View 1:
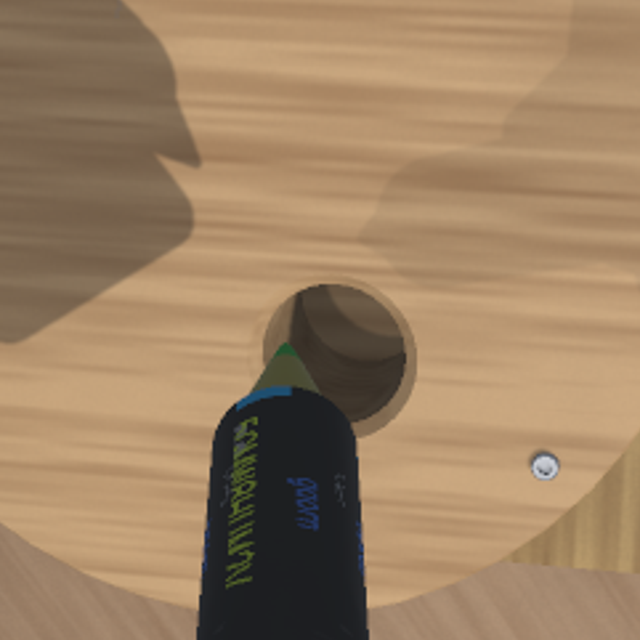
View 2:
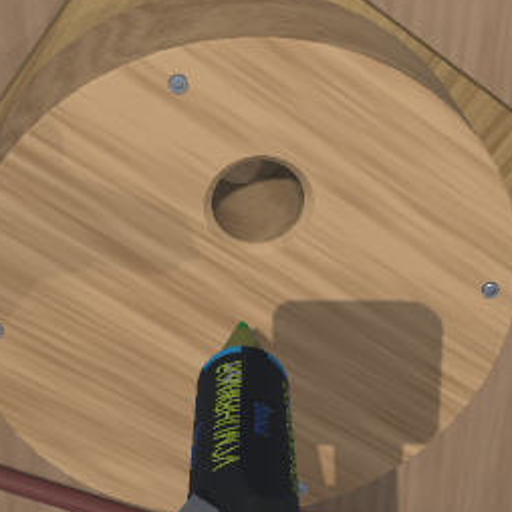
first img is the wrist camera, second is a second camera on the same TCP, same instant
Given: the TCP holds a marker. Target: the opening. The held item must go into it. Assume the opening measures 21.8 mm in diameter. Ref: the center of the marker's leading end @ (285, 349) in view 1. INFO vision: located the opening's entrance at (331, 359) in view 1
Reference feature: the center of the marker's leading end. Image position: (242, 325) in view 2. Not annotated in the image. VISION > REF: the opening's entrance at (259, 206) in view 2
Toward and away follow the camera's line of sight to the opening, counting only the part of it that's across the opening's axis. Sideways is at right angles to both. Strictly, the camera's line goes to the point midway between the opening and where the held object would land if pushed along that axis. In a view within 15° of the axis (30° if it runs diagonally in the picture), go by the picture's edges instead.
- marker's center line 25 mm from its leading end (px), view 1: (284, 434)
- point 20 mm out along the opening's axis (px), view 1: (306, 404)
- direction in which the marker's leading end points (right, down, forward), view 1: [0.00, -0.56, 0.83]
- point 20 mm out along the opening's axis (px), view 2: (269, 249)
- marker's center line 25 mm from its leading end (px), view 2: (242, 376)
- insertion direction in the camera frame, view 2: [-0.10, -0.52, 0.85]
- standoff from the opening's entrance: 0.0338 m
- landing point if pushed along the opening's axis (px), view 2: (228, 245)
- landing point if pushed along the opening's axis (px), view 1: (331, 278)
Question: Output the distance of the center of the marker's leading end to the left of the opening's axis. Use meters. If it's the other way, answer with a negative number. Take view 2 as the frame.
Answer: 0.0088
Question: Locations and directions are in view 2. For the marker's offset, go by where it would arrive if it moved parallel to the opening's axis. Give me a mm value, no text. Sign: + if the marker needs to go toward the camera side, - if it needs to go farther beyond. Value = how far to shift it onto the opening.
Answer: 8.6
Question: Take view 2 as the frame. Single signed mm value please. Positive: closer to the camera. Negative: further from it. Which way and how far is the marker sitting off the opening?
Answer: -8.6
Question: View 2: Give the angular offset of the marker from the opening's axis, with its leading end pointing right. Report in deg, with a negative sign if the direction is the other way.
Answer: 3
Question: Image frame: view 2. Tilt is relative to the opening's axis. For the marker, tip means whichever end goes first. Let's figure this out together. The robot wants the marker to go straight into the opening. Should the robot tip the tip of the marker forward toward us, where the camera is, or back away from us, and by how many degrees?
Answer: Forward toward us, 12 degrees.
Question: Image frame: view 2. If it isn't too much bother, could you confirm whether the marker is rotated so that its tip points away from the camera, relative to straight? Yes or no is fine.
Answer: Yes
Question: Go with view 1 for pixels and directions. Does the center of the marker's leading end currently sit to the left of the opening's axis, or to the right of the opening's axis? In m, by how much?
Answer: 0.0062 m left
